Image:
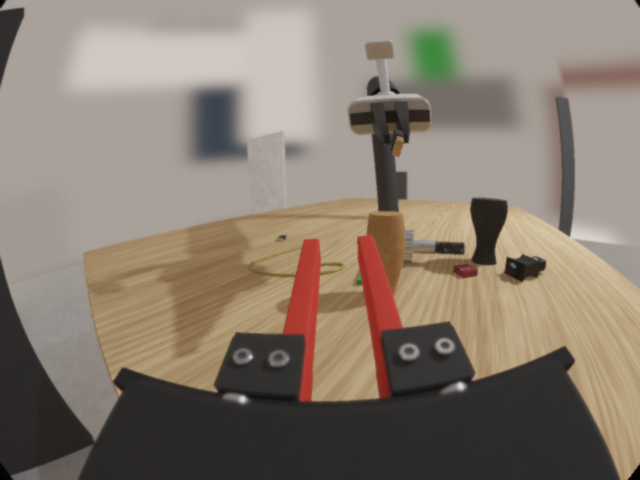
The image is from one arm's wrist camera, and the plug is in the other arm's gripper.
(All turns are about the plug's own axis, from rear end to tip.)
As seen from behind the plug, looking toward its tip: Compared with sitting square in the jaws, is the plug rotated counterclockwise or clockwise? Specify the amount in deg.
counterclockwise, 18.9°
